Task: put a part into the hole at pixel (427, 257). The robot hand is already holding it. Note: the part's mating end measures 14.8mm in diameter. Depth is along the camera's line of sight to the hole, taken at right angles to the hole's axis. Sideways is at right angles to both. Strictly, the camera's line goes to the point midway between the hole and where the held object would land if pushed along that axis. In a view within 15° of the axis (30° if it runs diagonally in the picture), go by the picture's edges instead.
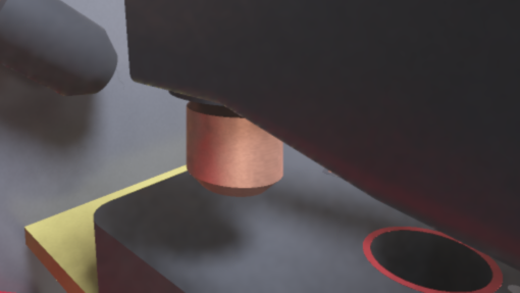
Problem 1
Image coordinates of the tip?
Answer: x=233, y=182
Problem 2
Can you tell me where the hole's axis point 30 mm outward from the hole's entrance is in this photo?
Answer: x=411, y=54
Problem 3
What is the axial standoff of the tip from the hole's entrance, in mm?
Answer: 11.5
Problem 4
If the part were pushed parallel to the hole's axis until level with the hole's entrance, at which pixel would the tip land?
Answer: x=239, y=256
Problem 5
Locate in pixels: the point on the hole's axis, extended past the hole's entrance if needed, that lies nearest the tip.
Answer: x=421, y=179
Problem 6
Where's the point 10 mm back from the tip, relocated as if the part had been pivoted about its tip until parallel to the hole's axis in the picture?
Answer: x=228, y=118
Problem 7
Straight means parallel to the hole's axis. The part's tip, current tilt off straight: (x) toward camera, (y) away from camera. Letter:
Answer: x
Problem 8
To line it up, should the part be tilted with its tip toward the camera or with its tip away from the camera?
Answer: Tilt it 3° with its tip away from the camera.
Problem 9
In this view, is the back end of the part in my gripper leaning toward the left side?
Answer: No
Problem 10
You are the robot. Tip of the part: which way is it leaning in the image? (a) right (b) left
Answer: b
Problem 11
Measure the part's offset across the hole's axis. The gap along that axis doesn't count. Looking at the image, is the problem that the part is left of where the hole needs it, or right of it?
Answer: It's left of it.
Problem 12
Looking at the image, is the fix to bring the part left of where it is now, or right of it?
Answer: The fix is to bring it right.
